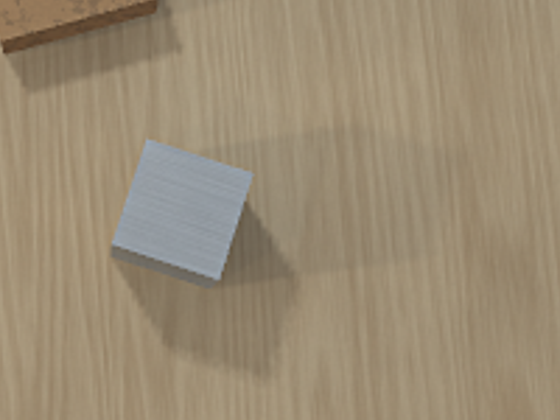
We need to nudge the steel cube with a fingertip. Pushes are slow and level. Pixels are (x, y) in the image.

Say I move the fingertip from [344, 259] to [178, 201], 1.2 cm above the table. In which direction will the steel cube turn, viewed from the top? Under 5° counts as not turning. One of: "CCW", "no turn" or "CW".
CCW
